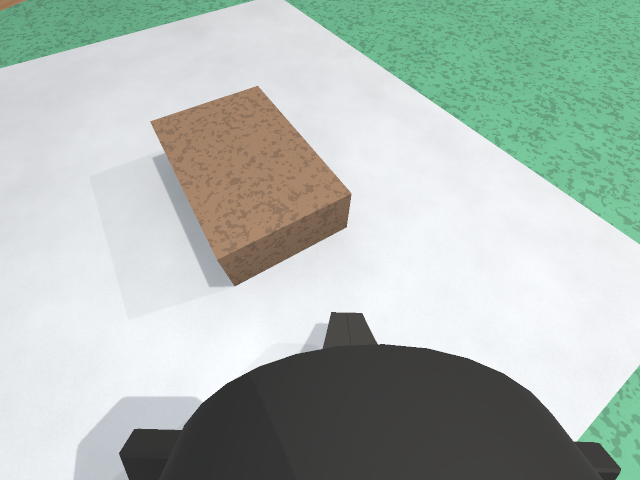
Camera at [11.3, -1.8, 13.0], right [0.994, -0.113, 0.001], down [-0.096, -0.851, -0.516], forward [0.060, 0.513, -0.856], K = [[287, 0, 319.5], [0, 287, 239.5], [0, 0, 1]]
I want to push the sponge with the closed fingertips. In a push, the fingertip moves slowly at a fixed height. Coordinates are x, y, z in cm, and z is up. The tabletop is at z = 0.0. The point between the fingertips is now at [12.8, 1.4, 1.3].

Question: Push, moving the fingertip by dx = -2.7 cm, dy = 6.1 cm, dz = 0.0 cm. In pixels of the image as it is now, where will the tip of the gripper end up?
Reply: [274, 205]

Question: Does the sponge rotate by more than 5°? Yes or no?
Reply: No

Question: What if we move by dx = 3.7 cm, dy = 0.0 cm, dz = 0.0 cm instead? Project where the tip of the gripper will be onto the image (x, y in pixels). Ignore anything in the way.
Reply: [435, 307]

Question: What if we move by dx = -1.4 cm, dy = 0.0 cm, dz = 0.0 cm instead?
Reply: [312, 321]

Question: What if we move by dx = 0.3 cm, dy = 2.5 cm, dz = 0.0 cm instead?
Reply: [343, 262]
